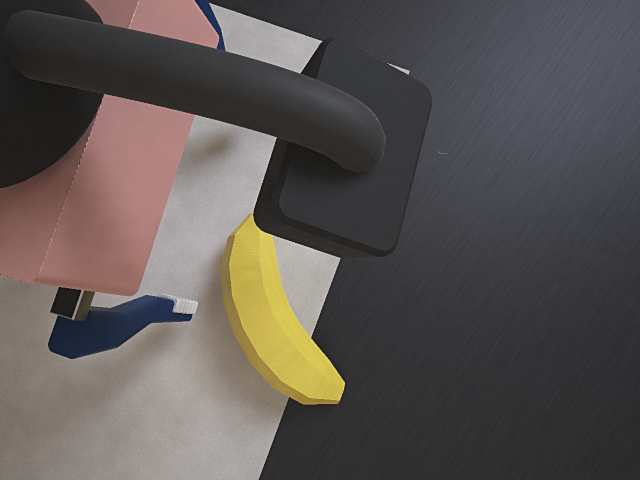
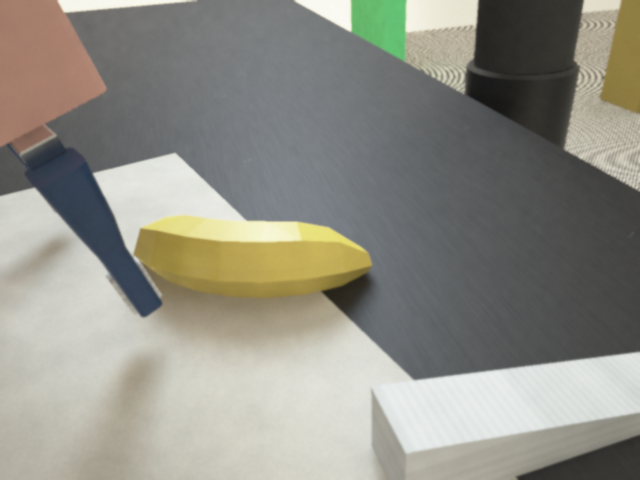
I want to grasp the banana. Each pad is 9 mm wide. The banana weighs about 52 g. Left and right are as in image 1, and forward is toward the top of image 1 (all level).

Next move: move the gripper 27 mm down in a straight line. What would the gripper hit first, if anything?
The table
